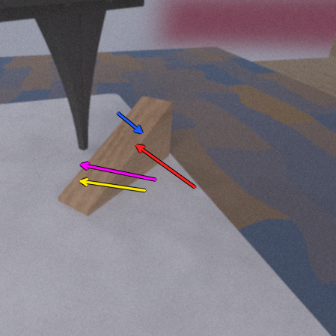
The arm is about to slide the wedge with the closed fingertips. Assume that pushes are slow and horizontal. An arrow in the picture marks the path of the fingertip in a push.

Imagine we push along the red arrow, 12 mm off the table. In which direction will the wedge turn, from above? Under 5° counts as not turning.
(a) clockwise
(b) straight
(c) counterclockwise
c
